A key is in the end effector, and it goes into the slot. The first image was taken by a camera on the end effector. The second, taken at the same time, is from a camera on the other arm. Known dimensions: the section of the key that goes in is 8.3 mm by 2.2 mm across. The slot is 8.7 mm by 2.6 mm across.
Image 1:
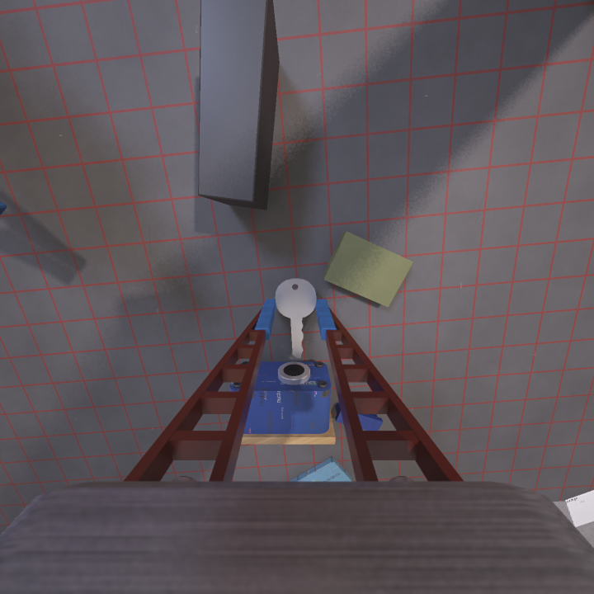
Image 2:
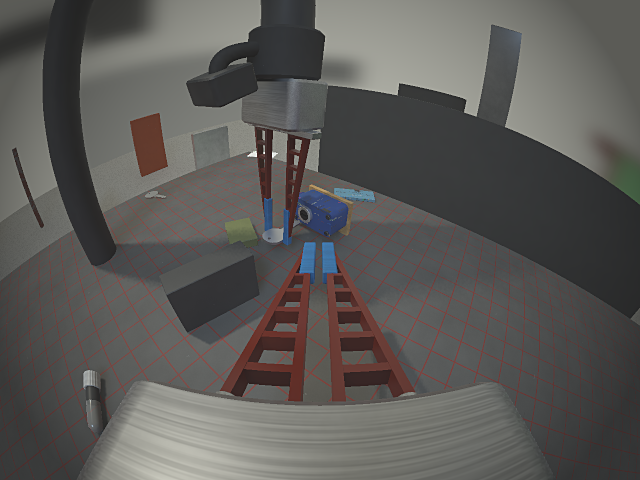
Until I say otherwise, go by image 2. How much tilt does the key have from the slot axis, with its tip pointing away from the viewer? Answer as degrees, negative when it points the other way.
1

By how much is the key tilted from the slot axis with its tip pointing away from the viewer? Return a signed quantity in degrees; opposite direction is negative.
1

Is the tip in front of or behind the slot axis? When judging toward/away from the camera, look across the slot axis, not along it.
behind

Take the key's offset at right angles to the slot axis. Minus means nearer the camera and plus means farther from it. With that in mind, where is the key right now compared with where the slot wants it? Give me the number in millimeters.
+8.2 mm

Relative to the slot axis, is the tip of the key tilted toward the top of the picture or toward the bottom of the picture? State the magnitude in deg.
2° up

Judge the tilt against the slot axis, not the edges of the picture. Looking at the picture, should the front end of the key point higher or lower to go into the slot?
lower
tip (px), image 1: (298, 357)
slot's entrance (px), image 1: (293, 369)
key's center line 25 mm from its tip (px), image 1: (297, 323)
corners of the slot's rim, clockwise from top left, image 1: (287, 368), (300, 368), (300, 371), (287, 371)
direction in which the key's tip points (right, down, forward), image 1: [0.05, 0.96, 0.26]
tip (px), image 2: (299, 221)
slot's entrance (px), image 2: (303, 215)
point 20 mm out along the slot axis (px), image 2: (292, 221)
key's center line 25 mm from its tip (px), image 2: (285, 229)
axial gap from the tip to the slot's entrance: 4.6 mm
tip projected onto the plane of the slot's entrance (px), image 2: (301, 219)
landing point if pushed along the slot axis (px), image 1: (298, 363)

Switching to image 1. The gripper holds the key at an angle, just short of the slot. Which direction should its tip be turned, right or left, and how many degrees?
Left, 3 degrees

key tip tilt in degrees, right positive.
3
